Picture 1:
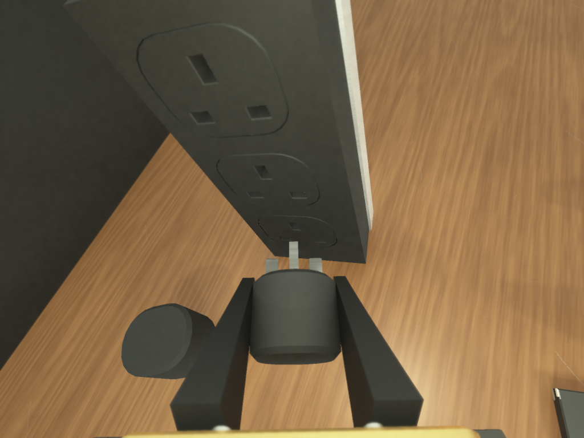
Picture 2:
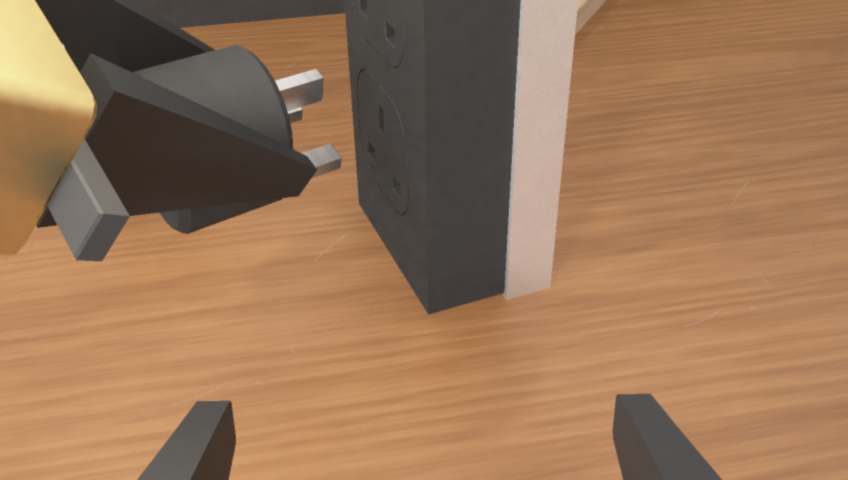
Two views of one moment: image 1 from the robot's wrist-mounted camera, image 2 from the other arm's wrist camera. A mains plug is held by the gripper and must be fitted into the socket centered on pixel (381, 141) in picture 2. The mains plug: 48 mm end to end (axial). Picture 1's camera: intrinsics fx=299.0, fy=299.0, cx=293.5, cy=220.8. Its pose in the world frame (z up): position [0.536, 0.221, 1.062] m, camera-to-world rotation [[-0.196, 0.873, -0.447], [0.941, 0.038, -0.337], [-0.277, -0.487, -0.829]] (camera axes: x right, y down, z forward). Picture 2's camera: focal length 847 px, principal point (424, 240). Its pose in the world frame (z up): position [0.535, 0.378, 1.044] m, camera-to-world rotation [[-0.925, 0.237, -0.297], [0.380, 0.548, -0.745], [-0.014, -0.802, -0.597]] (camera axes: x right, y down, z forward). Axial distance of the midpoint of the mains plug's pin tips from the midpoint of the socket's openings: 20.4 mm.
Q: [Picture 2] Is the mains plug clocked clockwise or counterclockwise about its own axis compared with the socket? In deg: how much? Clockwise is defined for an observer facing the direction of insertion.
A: clockwise, 16°

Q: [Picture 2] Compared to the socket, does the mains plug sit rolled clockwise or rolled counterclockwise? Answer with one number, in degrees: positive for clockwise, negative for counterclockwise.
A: 16

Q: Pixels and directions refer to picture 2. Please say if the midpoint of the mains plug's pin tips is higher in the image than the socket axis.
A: yes

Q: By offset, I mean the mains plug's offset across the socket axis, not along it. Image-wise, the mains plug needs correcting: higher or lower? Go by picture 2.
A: Lower

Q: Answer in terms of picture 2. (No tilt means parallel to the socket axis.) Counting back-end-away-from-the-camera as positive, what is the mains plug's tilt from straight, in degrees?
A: -11 degrees

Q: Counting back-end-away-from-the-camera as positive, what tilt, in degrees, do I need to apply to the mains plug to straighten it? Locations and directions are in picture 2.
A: 11 degrees

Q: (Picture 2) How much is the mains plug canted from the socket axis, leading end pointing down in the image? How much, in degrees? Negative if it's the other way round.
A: -6

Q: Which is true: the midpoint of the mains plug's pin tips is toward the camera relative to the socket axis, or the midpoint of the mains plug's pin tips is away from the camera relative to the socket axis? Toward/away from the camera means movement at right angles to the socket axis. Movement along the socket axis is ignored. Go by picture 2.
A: toward

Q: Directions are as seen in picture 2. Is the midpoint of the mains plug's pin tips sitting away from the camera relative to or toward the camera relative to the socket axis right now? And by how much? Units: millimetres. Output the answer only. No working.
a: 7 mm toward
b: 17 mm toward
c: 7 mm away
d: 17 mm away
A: b
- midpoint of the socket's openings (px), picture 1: (297, 232)
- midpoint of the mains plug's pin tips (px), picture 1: (293, 251)
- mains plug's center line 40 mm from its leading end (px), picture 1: (295, 338)
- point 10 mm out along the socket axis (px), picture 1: (294, 248)
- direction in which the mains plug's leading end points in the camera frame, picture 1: [-0.02, -0.86, 0.52]
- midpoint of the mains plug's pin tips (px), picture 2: (318, 105)
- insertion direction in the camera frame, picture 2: [0.92, -0.24, 0.30]
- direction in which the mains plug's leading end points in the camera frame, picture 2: [0.82, -0.35, 0.46]
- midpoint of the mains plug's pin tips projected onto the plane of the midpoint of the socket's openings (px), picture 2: (388, 91)
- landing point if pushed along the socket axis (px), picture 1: (301, 215)
